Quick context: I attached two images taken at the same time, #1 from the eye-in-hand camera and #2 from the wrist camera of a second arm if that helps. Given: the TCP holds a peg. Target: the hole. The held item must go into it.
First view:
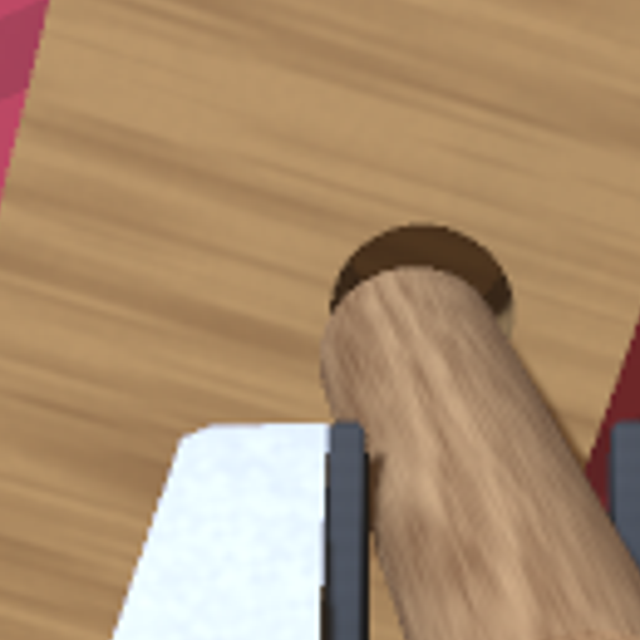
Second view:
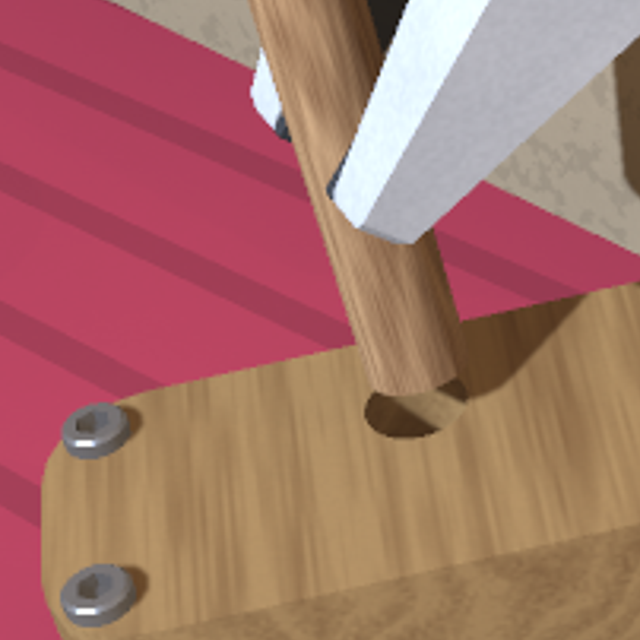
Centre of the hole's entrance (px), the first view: (422, 313)
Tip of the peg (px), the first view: (411, 357)
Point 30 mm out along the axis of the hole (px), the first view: (406, 525)
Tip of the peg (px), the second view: (418, 367)
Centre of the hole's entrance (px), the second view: (416, 404)
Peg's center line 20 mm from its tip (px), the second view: (361, 178)
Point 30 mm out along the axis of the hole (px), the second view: (348, 141)
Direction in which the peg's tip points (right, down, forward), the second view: [0.23, 0.83, 0.51]
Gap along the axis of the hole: 0.0044 m
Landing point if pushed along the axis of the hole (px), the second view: (427, 402)
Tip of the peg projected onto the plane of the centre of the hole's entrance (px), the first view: (413, 331)

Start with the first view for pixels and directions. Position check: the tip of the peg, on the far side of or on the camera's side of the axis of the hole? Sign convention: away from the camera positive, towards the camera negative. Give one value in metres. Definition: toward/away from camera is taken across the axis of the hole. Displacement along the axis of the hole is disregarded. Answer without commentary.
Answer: 0.0010

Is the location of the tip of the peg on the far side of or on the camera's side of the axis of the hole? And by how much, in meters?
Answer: 0.0010 m to the far side
